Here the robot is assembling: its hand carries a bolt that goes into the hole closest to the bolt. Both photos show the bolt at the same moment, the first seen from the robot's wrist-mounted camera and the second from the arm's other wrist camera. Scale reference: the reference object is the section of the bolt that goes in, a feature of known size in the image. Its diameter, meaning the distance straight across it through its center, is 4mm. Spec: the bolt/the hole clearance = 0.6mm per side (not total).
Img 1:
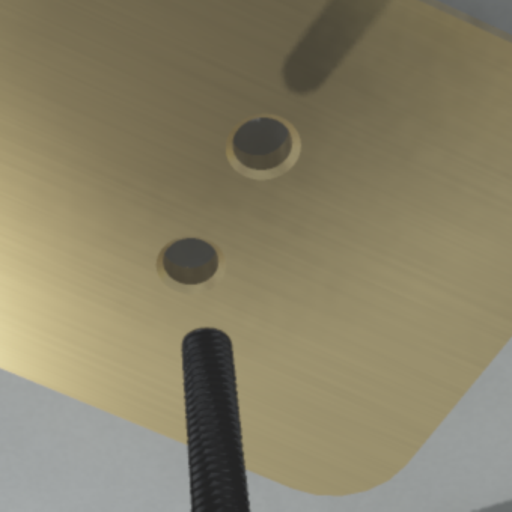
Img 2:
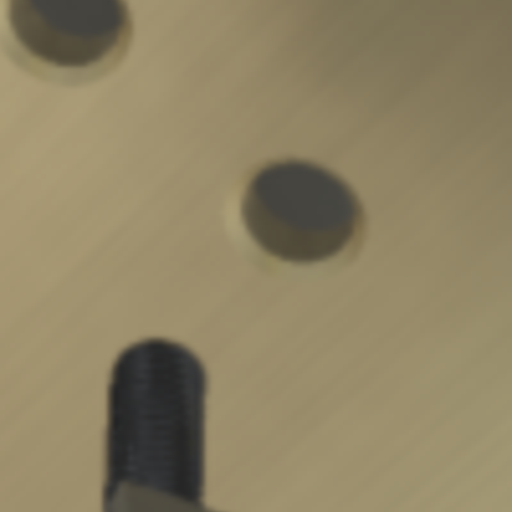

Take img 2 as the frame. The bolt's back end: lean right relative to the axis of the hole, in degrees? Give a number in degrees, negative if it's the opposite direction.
+11.7

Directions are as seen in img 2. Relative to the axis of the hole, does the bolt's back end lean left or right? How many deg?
right, 11.7°

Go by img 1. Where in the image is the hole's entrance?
(190, 265)

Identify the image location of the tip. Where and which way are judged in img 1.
(206, 342)

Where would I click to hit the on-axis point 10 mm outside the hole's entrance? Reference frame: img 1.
(195, 331)

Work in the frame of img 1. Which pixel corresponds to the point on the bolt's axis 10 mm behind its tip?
(215, 454)

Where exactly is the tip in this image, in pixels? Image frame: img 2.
(157, 375)

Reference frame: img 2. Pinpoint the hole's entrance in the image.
(295, 220)

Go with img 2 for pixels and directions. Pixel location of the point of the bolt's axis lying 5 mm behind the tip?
(155, 449)

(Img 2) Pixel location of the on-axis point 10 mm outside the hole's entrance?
(249, 339)

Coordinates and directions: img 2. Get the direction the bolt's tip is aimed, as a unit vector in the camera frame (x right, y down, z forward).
[0.04, -0.55, 0.84]

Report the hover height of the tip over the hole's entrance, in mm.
15 mm

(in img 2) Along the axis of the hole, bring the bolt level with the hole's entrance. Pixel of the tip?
(235, 190)

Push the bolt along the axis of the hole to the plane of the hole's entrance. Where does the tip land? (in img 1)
(197, 238)

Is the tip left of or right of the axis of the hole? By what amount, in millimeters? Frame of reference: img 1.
right, 1 mm
